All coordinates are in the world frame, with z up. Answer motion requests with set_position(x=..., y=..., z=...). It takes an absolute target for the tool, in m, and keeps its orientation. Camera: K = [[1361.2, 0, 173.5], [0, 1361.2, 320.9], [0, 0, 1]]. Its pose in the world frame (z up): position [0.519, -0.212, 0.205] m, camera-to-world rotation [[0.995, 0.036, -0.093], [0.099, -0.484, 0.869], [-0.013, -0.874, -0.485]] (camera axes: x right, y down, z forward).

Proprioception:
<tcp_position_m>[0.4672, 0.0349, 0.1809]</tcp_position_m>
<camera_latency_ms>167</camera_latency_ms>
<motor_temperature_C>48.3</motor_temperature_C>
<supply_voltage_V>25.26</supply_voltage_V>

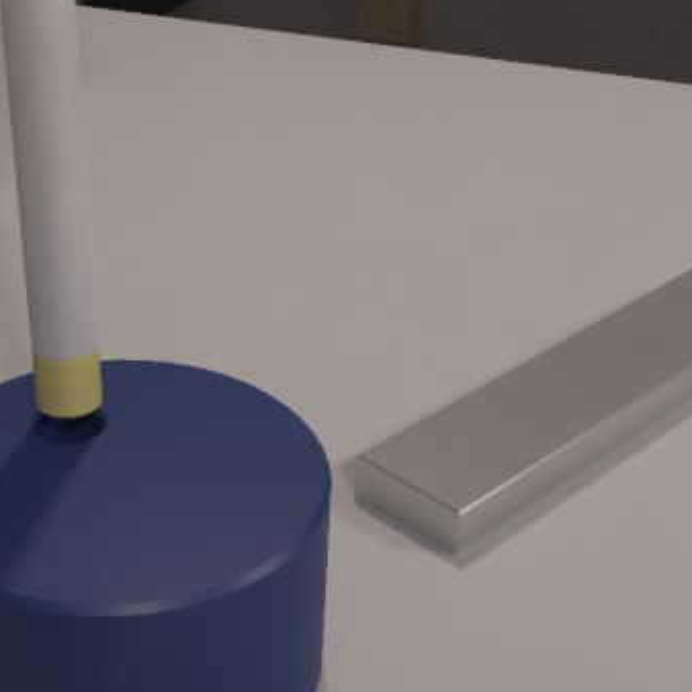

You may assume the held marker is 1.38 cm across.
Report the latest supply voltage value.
25.26 V

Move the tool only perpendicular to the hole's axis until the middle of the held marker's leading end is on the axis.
set_position(x=0.4671, y=0.0335, z=0.1809)
